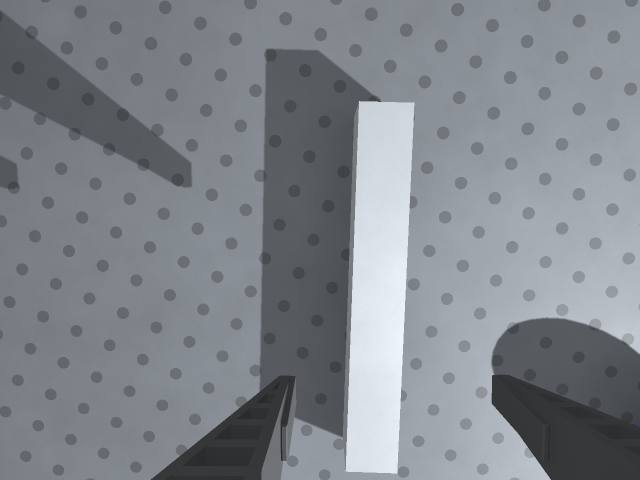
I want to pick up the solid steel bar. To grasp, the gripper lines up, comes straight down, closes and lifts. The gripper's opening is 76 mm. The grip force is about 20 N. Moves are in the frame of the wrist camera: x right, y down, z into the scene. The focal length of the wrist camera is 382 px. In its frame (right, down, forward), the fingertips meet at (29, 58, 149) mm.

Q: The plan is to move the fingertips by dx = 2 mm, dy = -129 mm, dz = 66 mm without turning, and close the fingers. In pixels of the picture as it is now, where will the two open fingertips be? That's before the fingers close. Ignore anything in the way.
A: (306, 115) and (442, 113)

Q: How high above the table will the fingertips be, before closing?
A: 11 mm

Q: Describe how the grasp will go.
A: It swings in the fingers, since they grip too far from its center of mass.
